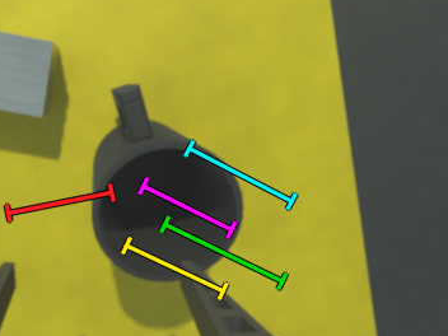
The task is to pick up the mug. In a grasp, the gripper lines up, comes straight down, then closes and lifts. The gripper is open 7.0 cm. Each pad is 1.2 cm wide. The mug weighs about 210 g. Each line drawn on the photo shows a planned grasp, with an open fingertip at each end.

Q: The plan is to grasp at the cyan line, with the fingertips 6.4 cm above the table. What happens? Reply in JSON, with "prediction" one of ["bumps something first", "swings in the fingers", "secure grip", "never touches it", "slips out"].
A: {"prediction": "bumps something first"}
